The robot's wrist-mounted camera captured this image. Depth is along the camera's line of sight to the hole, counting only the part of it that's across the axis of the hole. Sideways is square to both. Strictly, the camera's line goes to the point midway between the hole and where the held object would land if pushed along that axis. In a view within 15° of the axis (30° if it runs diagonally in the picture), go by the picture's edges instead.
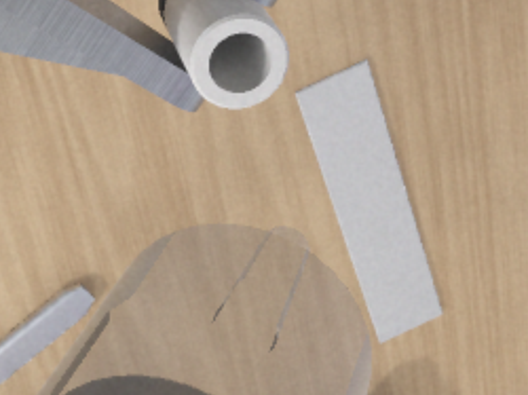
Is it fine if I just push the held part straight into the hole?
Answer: No. Tilt the held part's back end 22 degrees right and 15 degrees to the far side, pivoting on its tip. Shift the held part 5.1 mm right and 8.4 mm to the near side. Then guide it straight in.
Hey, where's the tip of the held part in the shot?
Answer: [285, 248]
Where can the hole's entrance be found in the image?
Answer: [240, 63]
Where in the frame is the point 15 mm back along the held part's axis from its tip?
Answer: [249, 319]
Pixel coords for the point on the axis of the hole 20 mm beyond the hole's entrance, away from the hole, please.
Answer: [283, 136]
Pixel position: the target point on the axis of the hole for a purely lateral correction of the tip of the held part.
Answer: [296, 157]
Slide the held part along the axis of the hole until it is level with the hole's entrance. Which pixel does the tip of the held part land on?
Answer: [232, 143]
